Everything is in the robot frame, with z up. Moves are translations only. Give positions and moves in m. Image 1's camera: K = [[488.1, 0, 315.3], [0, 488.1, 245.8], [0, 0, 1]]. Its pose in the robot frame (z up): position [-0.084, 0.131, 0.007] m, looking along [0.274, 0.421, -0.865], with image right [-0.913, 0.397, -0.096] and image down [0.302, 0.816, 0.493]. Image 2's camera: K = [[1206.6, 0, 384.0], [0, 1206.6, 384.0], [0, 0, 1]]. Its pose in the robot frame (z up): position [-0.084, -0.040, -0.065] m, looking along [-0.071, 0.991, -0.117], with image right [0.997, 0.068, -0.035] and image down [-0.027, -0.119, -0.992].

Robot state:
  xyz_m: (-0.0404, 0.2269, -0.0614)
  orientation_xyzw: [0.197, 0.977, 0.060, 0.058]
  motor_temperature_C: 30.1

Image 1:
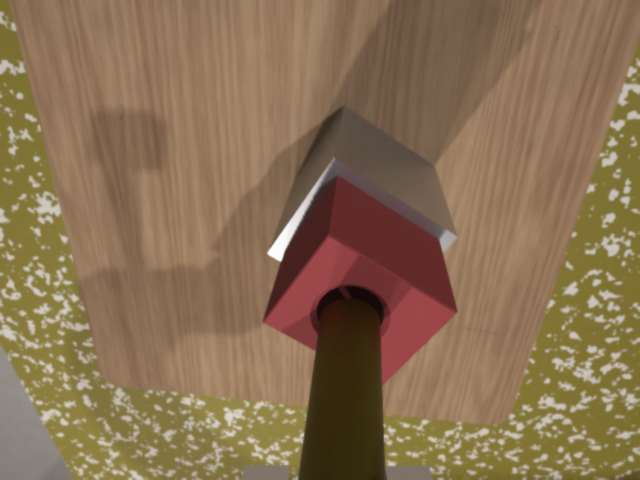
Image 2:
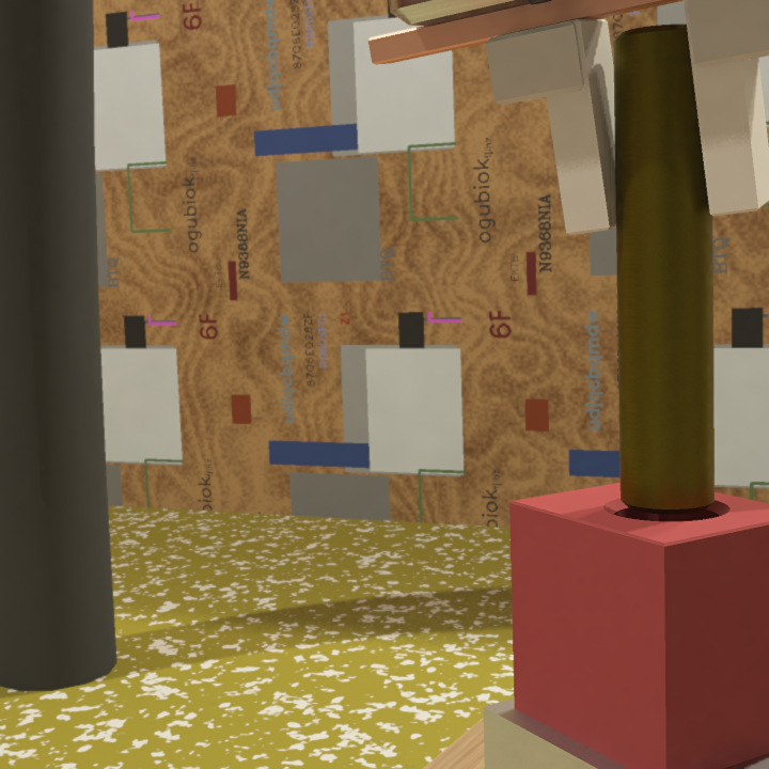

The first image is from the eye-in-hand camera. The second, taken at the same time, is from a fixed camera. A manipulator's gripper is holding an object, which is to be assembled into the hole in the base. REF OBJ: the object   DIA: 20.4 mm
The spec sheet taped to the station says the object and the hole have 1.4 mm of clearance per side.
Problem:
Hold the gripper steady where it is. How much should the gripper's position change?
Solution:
(0.0000, 0.0000, 0.0000)

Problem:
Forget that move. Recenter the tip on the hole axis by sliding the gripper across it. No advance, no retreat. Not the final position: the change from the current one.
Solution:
(-0.0004, -0.0011, 0.0000)
